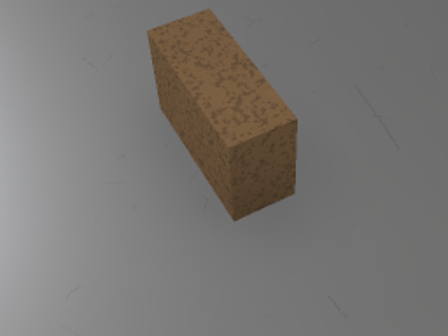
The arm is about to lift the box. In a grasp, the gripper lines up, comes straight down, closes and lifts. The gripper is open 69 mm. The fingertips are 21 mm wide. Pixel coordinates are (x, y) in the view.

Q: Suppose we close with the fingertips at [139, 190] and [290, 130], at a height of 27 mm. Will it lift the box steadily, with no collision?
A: Yes.
